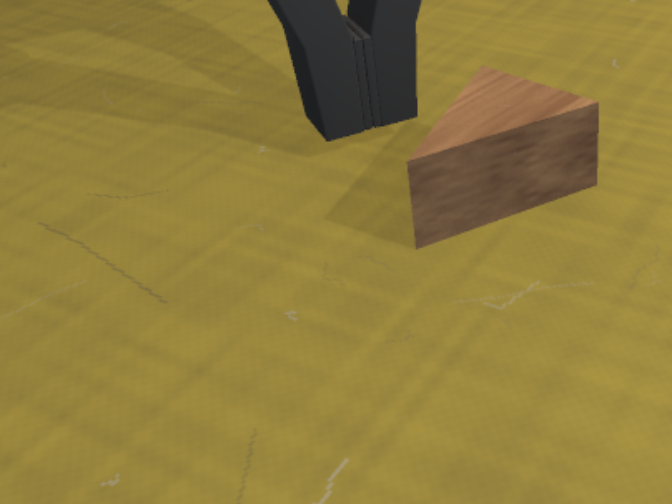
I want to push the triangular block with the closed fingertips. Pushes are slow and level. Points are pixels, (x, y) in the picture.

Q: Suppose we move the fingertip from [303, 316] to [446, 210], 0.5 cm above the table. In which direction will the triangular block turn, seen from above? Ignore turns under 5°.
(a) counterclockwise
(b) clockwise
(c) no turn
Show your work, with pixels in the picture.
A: In the picture, it goes mostly right.
The center of mass is at [500, 149]. Projected to the push's height, it's at [501, 170].
The push's line passes through the center of mass.
Pushing right, through the center of mass, slides it with almost no turn.
Answer: c
